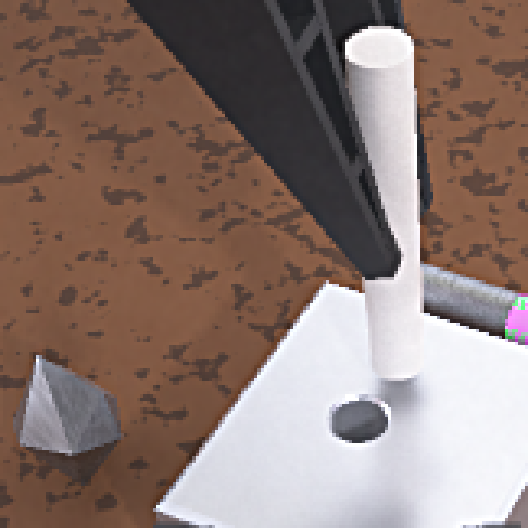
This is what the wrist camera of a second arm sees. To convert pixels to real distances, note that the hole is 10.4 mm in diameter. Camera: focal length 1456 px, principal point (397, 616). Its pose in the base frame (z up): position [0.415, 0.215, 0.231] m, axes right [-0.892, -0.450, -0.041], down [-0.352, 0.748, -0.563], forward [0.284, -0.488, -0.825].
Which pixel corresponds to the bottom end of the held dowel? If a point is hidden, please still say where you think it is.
(397, 360)

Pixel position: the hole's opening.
(358, 418)

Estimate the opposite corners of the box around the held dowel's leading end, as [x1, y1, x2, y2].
[369, 340, 424, 380]

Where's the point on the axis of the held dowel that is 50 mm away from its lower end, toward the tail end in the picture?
(383, 130)

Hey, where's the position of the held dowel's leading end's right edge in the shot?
(424, 358)

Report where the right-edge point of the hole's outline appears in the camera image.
(387, 416)

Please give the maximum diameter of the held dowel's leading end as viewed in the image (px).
55 px

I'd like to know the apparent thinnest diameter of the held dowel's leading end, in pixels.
40 px

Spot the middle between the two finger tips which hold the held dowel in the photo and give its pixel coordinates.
(400, 238)

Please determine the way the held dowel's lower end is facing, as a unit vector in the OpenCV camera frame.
[0.04, 0.56, 0.83]

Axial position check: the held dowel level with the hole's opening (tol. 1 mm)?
no

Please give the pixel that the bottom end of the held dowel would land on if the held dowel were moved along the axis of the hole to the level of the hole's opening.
(398, 377)

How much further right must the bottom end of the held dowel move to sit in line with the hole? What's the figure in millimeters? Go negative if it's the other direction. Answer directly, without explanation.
-8

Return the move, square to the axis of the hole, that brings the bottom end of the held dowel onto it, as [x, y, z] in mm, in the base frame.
[1.9, 12.1, 0.0]

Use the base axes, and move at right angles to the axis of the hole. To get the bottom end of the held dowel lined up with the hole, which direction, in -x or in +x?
+x

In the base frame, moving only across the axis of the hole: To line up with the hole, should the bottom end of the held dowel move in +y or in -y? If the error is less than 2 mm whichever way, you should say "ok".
+y

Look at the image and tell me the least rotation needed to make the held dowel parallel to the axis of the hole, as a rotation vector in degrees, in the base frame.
[0, 0, 0]

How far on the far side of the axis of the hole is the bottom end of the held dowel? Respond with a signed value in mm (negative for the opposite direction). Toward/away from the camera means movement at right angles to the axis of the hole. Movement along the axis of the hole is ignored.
9

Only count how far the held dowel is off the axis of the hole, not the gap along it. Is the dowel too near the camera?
No
